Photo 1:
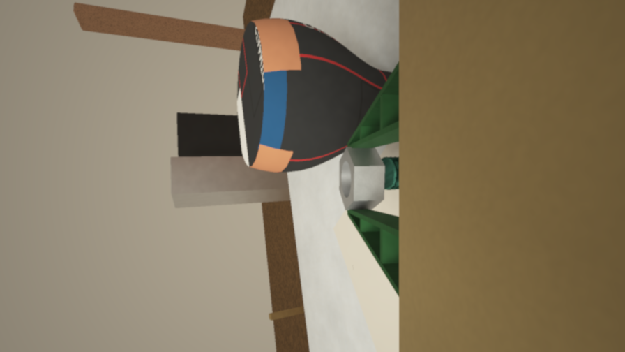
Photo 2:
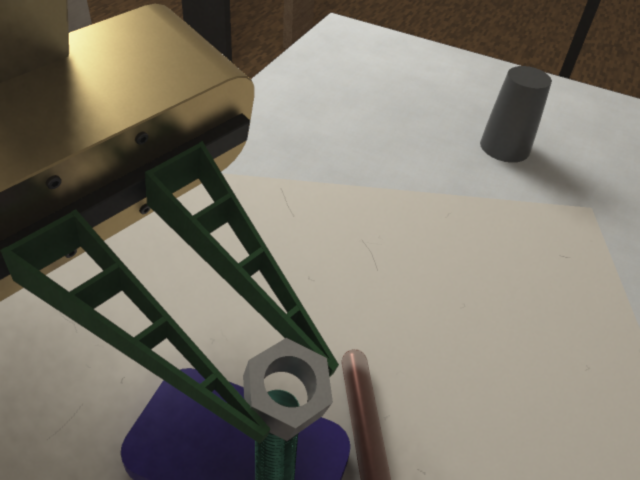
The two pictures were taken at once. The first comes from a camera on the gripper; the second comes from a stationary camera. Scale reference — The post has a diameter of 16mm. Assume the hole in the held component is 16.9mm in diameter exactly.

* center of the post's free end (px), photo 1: (384, 173)
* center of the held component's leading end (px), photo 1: (374, 178)
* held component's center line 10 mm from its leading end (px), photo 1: (353, 179)
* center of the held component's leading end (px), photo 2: (282, 396)
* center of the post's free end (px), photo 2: (277, 408)
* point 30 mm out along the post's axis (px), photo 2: (279, 358)
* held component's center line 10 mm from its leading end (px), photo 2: (288, 385)
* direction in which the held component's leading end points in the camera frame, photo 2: [-0.24, 0.56, 0.80]
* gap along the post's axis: 5.8 mm
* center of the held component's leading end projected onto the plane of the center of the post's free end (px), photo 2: (282, 405)
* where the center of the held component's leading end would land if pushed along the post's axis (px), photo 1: (384, 178)
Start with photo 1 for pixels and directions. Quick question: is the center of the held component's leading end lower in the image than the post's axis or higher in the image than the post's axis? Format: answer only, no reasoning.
lower
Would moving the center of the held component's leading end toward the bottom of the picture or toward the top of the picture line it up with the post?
up
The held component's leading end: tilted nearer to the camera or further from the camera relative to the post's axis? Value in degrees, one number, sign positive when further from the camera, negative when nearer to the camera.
-14.0
